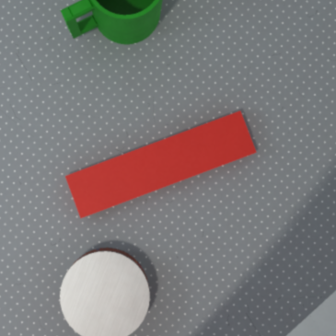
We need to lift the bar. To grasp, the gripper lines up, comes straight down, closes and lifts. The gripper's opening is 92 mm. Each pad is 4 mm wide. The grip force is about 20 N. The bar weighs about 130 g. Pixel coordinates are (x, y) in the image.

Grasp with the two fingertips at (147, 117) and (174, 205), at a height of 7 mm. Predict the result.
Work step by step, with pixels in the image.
Way in: clear.
The fingers overlap it by 10 mm from their tips.
Width at the pads: 44 mm
Once gripped, the pads press on it head-on.
Weight: about 130 g
Center of mass: (160, 164), 2 mm horizontally from the middle of where it's gripped
The pads can hold that.
Answer: It's held firmly, and lifts cleanly.
